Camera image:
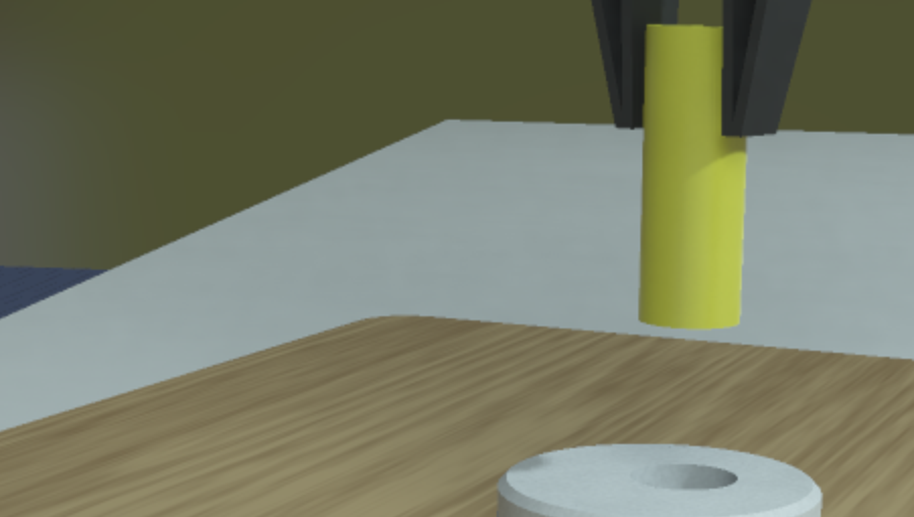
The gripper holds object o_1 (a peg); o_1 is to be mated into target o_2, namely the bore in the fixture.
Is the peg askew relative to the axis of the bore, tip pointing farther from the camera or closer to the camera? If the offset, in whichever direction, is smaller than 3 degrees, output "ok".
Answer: ok
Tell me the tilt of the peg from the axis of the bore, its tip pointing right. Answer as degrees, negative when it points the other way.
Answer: 0
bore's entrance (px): (683, 476)
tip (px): (688, 320)
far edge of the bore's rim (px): (684, 463)
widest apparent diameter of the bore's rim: 108 px
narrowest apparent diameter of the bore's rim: 26 px
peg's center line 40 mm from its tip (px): (698, 47)
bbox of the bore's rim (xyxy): [630, 463, 737, 490]
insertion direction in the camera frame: [-0.03, 0.97, 0.24]
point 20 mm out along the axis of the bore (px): (688, 347)
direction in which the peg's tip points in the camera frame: [-0.03, 0.97, 0.24]
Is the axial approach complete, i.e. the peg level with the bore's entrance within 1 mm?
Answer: no
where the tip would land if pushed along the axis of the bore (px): (683, 476)
